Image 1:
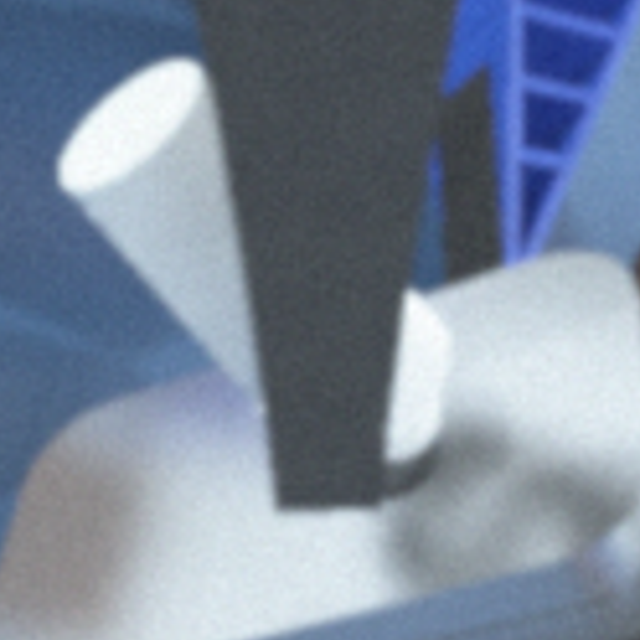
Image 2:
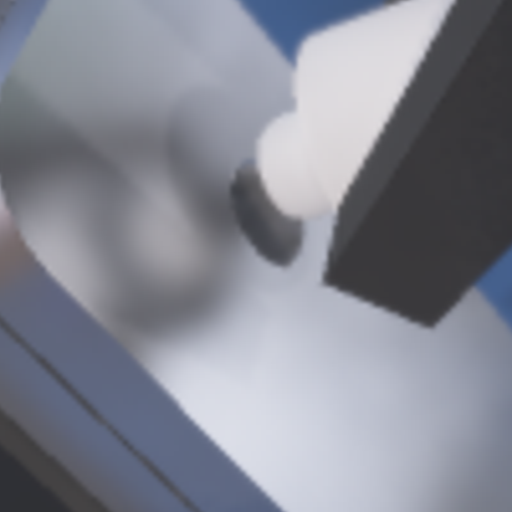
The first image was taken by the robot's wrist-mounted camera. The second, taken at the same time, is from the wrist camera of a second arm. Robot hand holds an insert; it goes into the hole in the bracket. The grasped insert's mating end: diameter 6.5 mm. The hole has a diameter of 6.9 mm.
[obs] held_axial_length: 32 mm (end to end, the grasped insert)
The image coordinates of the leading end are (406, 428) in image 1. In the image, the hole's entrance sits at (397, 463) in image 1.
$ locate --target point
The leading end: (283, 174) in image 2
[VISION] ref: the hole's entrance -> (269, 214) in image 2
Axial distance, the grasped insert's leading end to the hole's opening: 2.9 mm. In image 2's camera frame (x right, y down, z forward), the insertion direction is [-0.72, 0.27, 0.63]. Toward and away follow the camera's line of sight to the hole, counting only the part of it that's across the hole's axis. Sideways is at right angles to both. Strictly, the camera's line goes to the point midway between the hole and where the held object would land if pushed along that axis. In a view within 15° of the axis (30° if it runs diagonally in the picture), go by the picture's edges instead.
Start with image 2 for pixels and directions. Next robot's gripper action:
Swing the insert's back end 5° toward the top of the picture and 5° to the near side, pivoting on its leading end. Move the insert 1.8 mm toward the bottom of the picture and 1.1 mm to the far side. Then push it straight in.
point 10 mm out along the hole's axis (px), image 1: (336, 376)
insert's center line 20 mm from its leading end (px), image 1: (246, 253)
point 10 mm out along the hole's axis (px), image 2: (395, 150)
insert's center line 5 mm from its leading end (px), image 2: (351, 146)
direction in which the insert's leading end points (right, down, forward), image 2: [-0.80, 0.23, 0.55]
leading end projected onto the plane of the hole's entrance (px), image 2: (247, 192)
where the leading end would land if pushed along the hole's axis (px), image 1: (423, 453)
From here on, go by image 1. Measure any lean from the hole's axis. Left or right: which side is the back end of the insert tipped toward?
Left
